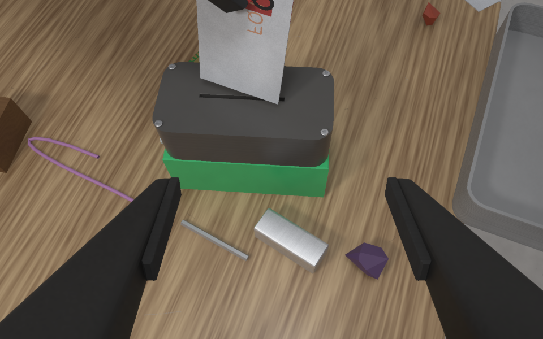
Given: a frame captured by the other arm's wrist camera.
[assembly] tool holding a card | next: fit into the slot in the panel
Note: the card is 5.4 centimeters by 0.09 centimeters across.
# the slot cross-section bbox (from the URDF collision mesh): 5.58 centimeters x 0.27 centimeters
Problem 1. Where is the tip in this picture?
[238, 90]

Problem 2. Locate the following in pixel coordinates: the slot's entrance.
[241, 97]

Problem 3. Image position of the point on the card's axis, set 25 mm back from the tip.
[240, 60]

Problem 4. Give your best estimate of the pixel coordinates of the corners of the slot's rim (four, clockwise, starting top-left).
[199, 93], [284, 97], [284, 101], [199, 96]

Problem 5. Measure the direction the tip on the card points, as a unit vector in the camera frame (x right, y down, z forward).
[-0.09, 0.59, 0.81]

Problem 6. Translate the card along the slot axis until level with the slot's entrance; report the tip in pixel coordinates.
[239, 96]

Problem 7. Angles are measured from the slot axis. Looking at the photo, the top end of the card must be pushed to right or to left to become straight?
left

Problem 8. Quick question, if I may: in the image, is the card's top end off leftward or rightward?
It is off 8° rightward.

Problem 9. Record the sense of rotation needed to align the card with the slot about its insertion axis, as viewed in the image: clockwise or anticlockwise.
anticlockwise

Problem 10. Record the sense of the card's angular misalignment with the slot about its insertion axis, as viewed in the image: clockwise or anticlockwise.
clockwise

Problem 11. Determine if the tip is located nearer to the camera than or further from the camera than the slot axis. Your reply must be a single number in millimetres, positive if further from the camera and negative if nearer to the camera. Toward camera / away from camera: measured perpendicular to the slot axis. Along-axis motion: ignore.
0.8

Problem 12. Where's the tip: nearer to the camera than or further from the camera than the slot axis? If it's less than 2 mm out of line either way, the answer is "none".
none

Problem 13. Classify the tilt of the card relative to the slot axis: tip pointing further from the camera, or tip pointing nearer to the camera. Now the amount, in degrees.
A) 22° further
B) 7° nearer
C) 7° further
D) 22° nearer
B

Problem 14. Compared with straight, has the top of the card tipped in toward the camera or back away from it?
It has tipped 7 degrees back away from the camera.
